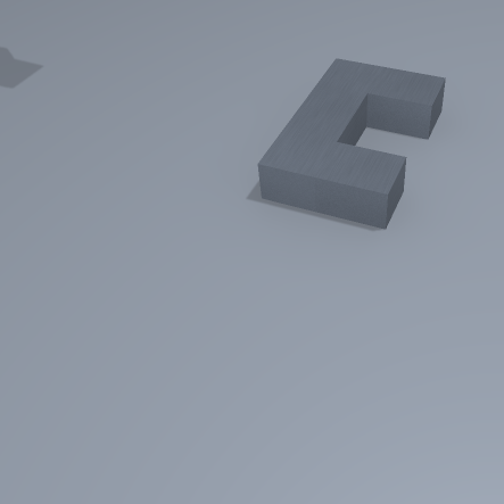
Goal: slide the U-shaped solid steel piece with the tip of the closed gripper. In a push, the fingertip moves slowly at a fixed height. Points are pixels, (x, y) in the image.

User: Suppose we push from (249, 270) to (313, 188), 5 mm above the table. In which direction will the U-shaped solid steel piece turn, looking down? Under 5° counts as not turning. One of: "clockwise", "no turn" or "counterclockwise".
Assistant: no turn
